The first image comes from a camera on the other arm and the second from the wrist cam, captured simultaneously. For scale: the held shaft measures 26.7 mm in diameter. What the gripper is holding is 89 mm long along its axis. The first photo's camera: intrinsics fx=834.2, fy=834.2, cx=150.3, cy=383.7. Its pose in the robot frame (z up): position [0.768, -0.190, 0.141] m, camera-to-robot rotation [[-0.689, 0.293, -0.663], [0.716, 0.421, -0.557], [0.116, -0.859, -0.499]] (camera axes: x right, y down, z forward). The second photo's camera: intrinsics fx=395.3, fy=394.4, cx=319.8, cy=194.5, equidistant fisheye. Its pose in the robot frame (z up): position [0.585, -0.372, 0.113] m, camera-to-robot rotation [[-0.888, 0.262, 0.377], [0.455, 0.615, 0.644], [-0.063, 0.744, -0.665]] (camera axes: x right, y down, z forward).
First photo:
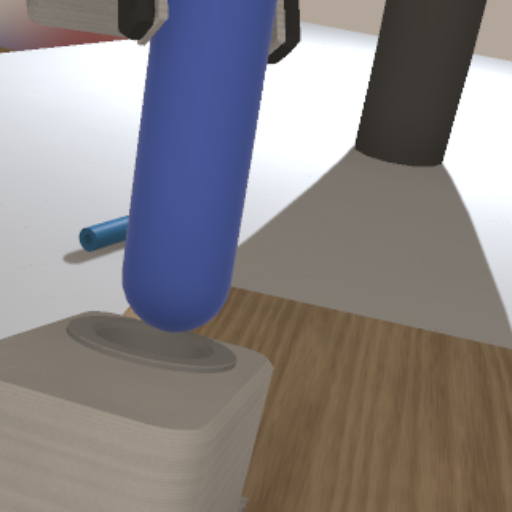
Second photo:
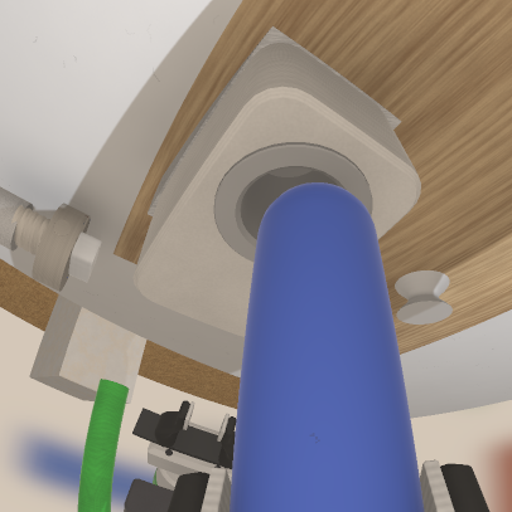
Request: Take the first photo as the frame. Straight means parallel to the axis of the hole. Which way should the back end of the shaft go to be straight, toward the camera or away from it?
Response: Away from the camera, by 1.7°.

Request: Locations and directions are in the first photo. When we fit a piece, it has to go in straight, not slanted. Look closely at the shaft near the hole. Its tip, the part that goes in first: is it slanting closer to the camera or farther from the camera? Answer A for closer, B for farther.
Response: B

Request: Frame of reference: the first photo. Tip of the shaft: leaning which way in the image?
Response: Right

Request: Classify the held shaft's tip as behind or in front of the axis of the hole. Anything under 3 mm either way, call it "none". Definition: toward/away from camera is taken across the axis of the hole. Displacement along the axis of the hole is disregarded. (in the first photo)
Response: behind

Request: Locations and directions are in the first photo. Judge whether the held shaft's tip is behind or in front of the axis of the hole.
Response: behind

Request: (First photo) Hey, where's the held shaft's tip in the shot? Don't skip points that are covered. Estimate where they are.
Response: [169, 329]

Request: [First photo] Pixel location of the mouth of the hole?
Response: [152, 339]

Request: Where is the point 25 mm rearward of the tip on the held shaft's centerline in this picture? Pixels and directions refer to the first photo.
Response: [183, 228]

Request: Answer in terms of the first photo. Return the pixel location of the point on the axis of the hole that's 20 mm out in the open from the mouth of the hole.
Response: [170, 257]

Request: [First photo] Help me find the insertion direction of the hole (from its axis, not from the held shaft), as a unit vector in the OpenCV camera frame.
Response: [-0.20, 0.94, 0.27]

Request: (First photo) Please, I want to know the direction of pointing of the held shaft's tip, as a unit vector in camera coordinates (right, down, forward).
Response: [-0.13, 0.95, 0.29]

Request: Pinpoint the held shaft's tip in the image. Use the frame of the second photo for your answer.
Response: [316, 206]

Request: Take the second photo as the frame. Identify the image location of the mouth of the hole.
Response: [293, 215]

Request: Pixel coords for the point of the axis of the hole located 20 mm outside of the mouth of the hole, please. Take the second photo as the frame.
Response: [298, 272]

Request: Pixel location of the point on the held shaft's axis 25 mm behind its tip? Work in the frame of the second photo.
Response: [318, 282]

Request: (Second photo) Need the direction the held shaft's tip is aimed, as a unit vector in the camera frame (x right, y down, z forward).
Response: [-0.03, -0.59, 0.80]

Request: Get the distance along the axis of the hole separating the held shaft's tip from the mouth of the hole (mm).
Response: 2

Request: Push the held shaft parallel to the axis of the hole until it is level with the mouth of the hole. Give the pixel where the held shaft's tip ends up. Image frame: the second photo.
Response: [315, 201]

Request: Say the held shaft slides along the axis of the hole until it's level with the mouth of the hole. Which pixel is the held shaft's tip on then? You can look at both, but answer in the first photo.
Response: [167, 336]

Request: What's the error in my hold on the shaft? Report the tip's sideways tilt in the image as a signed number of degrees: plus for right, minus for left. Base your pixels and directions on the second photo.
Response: 4.2°

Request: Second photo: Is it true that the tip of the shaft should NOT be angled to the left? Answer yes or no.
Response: no
